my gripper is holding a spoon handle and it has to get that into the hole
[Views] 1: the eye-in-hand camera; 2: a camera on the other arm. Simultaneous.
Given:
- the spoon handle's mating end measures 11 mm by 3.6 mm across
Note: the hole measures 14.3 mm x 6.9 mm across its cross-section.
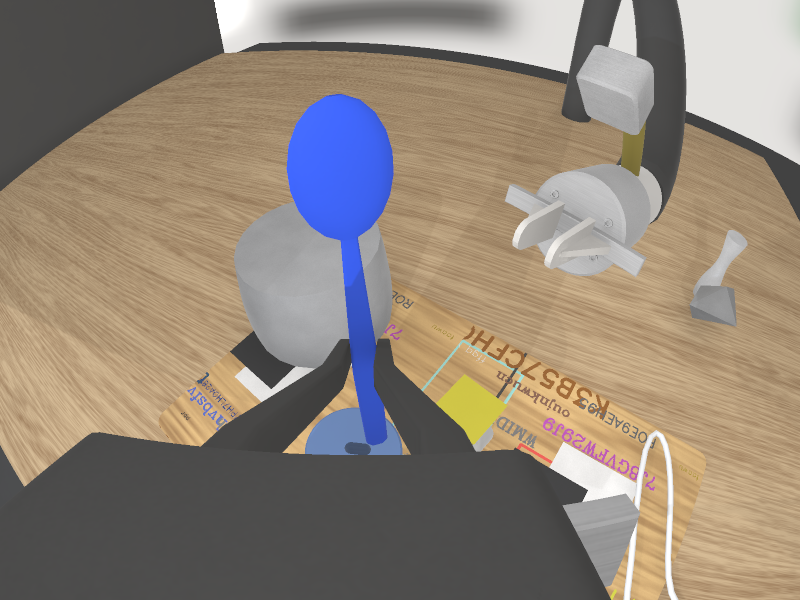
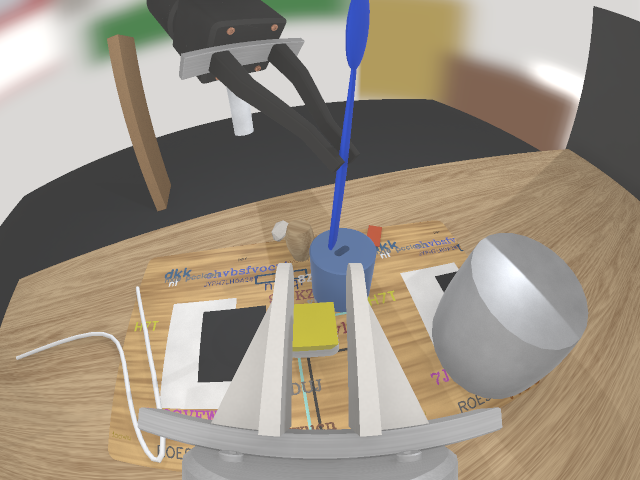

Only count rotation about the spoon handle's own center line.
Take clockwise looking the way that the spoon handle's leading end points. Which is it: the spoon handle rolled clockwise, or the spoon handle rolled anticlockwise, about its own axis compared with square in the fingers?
Anticlockwise
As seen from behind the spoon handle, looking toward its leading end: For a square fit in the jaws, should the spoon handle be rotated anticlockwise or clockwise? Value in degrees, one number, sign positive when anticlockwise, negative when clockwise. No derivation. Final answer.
-16
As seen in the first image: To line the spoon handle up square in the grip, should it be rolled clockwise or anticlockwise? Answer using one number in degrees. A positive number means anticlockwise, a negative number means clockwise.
-16
